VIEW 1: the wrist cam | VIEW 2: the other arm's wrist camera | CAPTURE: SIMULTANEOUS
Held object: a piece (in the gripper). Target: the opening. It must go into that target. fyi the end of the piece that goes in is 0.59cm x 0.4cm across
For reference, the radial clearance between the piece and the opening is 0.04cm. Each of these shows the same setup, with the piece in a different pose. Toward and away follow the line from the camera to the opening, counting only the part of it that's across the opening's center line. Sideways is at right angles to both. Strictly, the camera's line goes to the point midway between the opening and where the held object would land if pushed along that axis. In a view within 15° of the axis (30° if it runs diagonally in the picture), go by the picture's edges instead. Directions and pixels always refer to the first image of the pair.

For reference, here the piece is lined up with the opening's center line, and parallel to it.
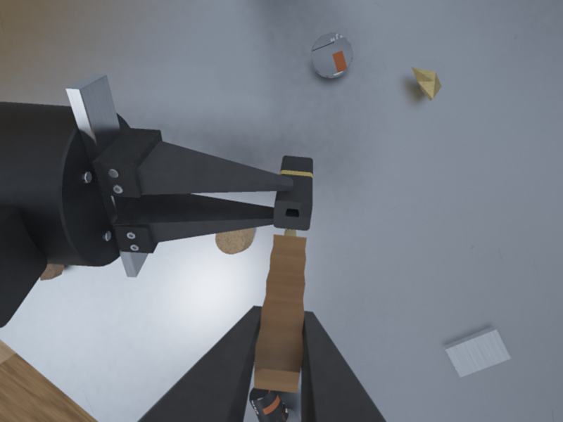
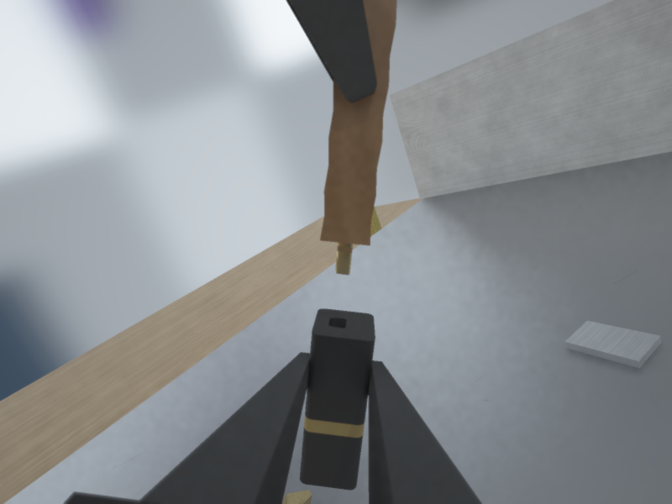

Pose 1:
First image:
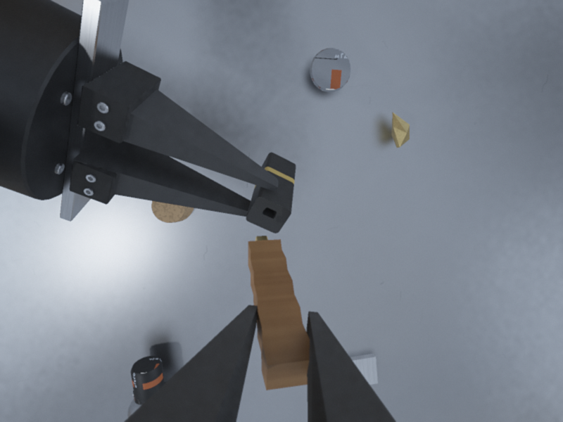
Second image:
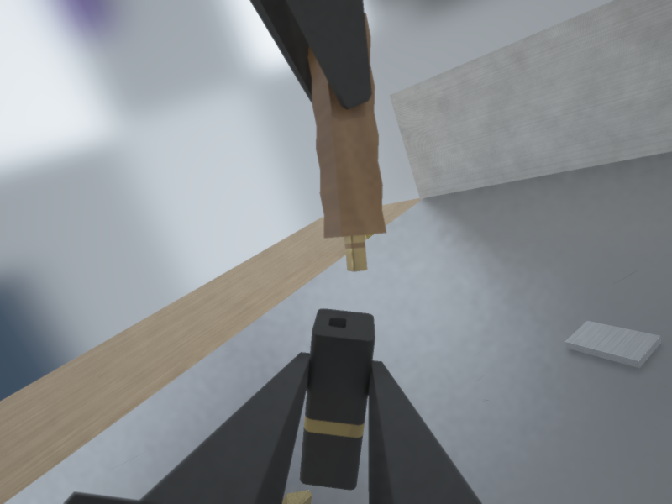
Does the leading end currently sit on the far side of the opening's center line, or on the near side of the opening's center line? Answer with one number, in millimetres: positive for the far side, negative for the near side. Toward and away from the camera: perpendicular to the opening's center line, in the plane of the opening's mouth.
3

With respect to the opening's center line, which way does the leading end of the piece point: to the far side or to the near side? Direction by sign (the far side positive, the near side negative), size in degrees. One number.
7

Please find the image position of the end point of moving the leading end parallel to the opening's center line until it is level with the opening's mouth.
[265, 217]

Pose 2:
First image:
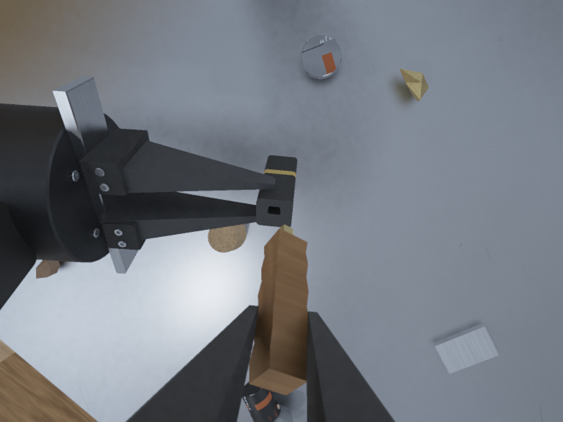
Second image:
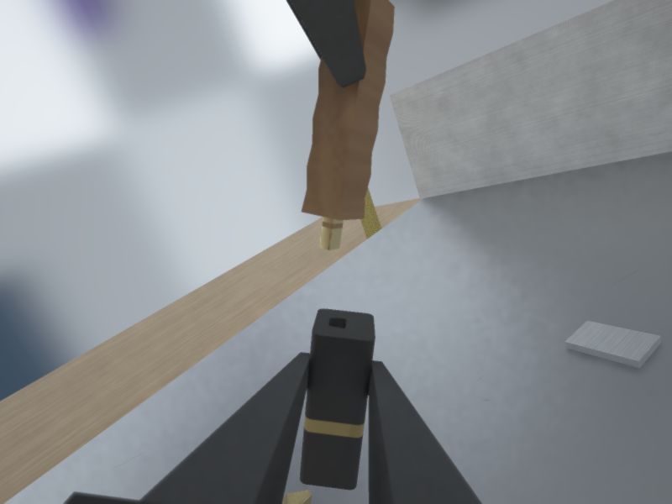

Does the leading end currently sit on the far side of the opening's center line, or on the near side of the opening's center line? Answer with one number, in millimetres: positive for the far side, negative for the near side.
-5

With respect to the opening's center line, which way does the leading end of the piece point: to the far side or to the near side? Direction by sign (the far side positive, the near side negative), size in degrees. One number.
-2

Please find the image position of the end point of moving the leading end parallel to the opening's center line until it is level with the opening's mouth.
[289, 203]

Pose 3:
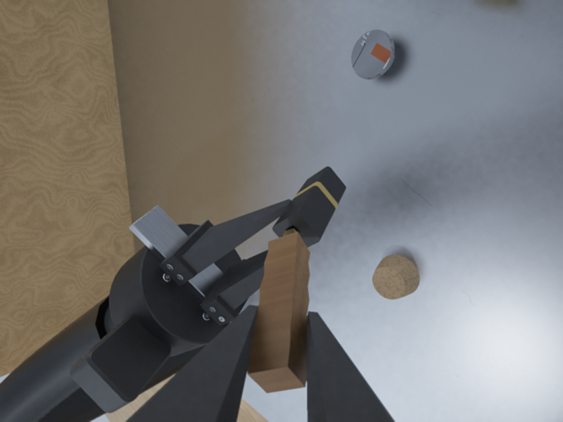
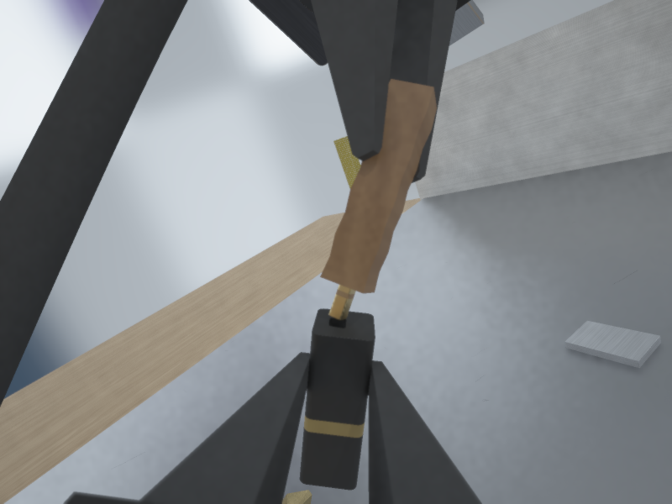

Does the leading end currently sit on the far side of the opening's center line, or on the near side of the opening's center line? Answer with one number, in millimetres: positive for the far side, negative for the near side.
0

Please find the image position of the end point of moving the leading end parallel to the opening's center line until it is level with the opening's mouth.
[292, 230]

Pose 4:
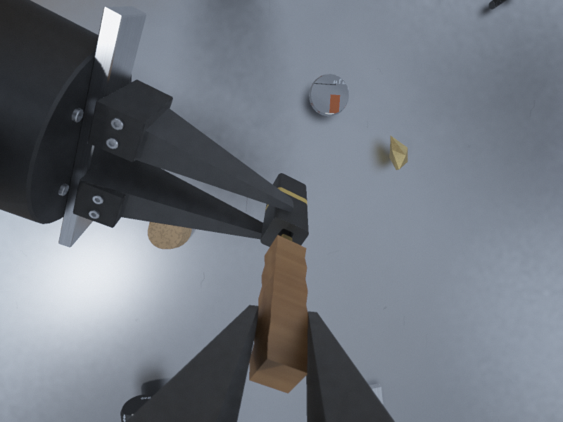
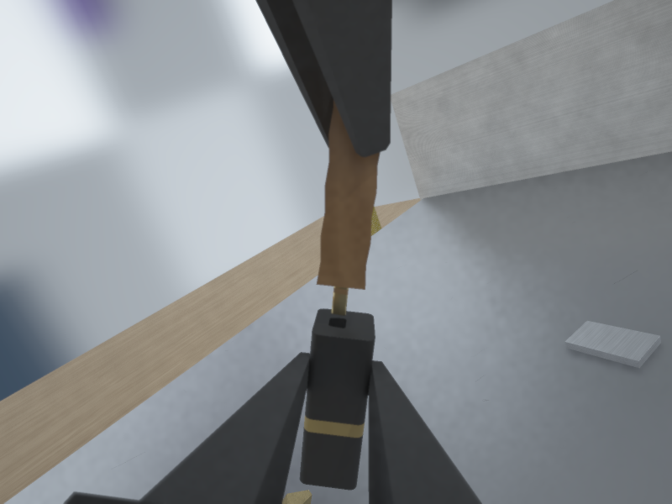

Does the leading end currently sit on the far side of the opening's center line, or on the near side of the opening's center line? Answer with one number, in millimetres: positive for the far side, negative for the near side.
0

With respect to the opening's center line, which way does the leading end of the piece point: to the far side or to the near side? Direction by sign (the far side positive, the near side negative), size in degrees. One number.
0

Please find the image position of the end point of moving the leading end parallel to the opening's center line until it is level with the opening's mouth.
[286, 234]
